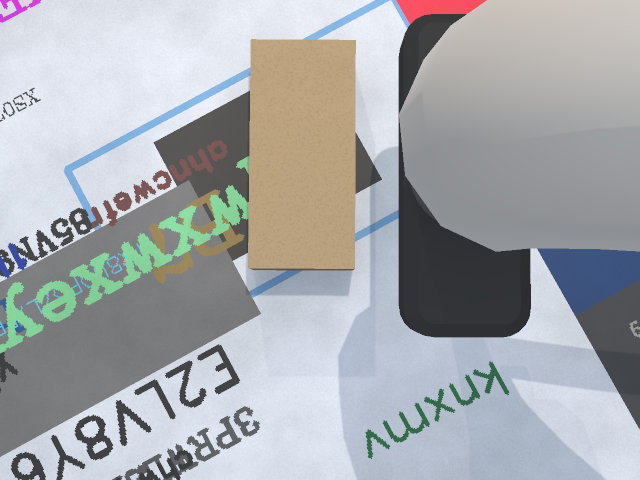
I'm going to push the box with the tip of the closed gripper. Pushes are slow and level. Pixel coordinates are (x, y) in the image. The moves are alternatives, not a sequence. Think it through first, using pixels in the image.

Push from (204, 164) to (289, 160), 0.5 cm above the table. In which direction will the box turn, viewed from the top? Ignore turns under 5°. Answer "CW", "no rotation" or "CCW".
Center of mass: (303, 158)
Looking along the push, its line passes 0.1 cm left of the center of mass.
That leaves almost no lever to turn it.
Answer: no rotation

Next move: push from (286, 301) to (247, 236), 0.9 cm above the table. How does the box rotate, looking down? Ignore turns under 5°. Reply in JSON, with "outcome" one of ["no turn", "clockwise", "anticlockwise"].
Center of mass: (303, 158)
Looking along the push, its line passes 4.1 cm left of the center of mass.
Pushing on the left turns it clockwise.
Answer: {"outcome": "clockwise"}
